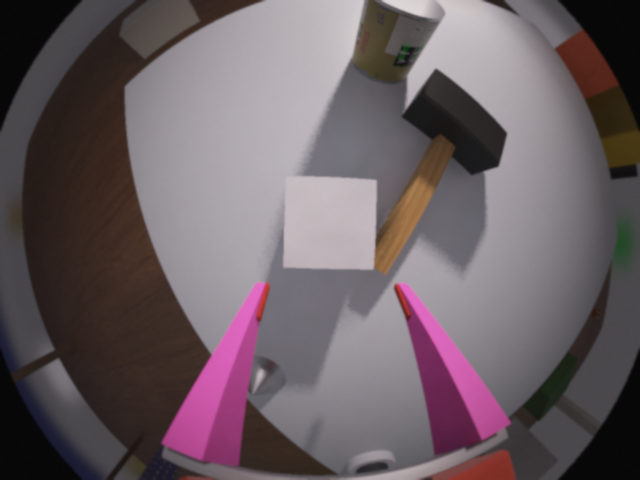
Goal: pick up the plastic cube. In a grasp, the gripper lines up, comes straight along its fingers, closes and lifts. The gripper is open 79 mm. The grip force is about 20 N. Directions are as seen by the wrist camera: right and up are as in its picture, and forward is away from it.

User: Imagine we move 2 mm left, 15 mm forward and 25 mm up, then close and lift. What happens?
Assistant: It's held firmly, and lifts cleanly.

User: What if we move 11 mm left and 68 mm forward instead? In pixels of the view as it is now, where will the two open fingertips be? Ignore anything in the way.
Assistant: [275, 270] and [358, 271]

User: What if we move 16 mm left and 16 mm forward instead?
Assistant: [253, 279] and [365, 281]

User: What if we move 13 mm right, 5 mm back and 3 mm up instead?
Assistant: [288, 282] and [414, 281]

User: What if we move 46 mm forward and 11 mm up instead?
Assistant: [282, 261] and [376, 261]
